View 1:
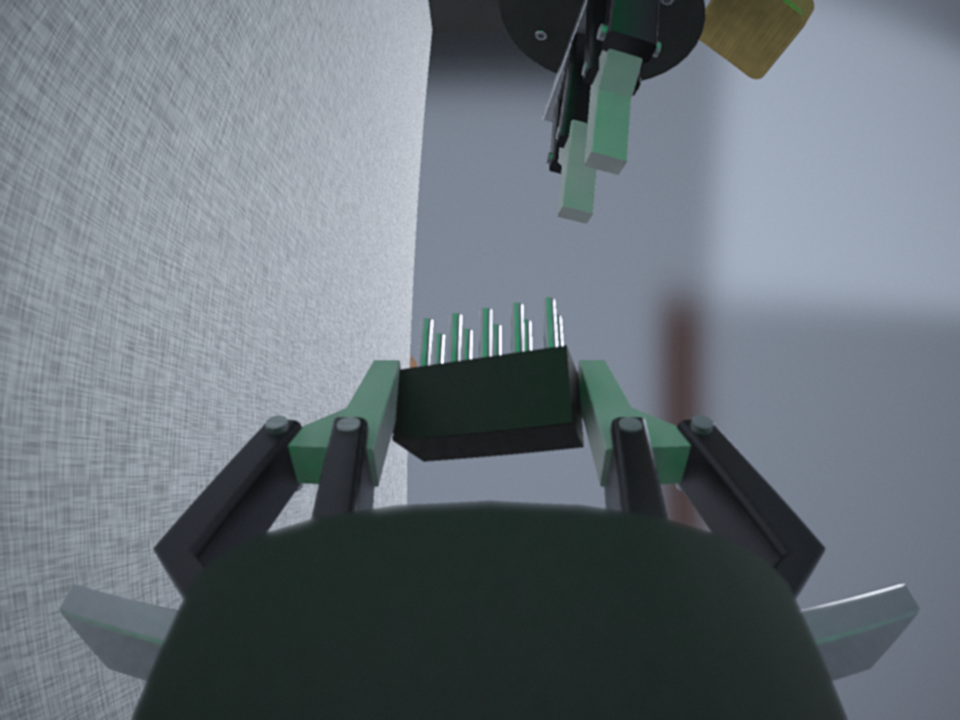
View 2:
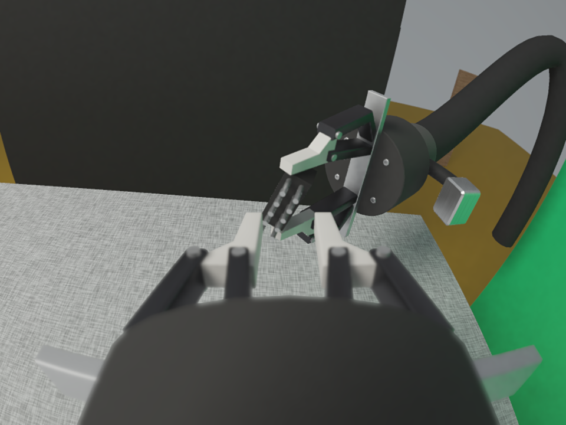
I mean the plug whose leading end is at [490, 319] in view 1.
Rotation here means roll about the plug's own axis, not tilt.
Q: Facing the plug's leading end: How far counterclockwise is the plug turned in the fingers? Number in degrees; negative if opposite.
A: -18
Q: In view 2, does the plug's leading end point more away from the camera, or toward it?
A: Toward
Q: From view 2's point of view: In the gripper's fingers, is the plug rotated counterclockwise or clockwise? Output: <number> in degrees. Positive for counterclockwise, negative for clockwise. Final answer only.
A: -18
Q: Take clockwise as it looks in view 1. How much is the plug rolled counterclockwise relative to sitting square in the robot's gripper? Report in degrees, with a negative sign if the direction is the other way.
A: 18
